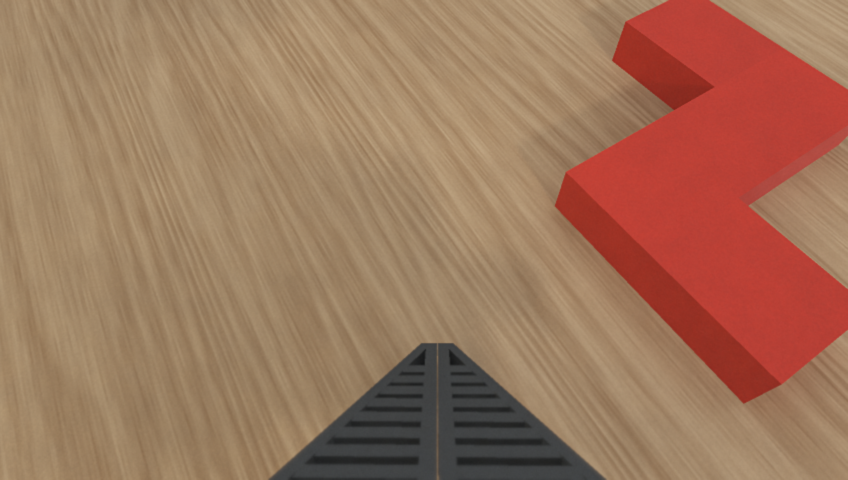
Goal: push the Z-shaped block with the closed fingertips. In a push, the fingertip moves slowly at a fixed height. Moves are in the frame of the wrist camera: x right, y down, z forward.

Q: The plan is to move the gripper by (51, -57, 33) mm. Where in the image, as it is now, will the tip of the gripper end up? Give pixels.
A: (611, 130)

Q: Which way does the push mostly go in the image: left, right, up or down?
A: up

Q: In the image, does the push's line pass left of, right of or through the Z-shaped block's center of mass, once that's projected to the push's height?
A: Left of it

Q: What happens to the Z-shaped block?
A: It slides, and turns clockwise by about 20° (seen from above).

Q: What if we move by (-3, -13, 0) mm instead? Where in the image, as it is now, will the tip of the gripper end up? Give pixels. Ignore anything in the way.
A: (422, 295)

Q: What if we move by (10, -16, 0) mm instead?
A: (483, 280)
